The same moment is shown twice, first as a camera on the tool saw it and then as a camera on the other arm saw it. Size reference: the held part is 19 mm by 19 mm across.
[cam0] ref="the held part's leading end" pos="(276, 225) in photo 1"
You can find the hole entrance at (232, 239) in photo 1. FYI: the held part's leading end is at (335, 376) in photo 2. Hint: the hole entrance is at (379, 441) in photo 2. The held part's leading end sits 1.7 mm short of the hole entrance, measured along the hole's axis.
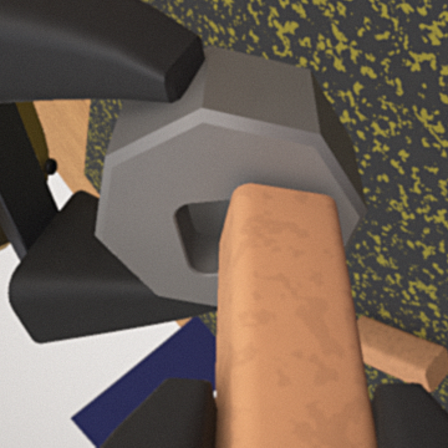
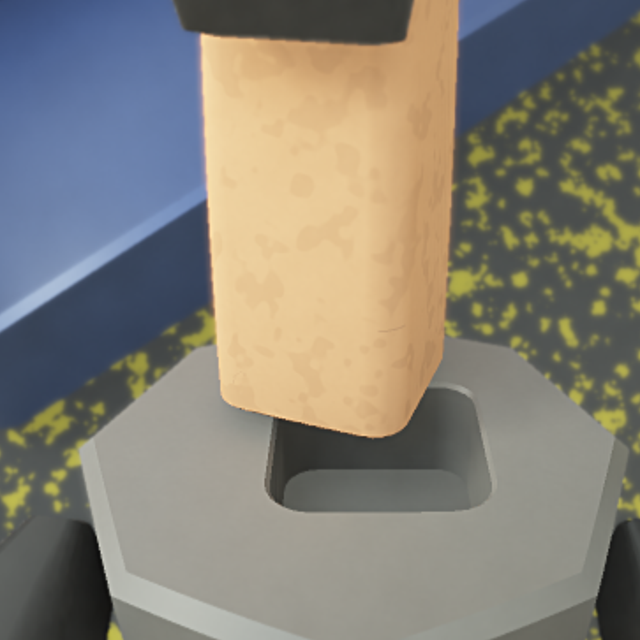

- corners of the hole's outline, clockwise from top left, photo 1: (171, 206), (278, 196), (289, 268), (193, 276)
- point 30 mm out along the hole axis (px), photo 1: (229, 372)
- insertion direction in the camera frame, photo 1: [-0.06, -0.55, 0.83]
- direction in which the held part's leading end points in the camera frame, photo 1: [-0.07, -0.56, 0.83]
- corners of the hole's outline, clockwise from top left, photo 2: (282, 384), (471, 383), (497, 506), (265, 508)
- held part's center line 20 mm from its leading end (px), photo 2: (335, 192)
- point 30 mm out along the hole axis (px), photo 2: (384, 134)
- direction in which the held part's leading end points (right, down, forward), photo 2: [-0.01, 0.95, 0.31]
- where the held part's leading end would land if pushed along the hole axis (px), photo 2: (336, 390)
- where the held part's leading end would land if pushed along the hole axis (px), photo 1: (276, 219)
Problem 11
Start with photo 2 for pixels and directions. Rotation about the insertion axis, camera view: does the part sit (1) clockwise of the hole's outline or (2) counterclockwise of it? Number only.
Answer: 1
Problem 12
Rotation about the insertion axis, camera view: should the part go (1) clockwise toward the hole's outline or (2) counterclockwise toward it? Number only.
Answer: 2
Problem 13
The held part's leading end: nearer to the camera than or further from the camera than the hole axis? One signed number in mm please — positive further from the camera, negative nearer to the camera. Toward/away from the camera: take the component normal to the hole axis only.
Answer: 8.8
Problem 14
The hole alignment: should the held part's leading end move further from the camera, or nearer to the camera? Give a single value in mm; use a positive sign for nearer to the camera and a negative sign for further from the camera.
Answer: 8.8
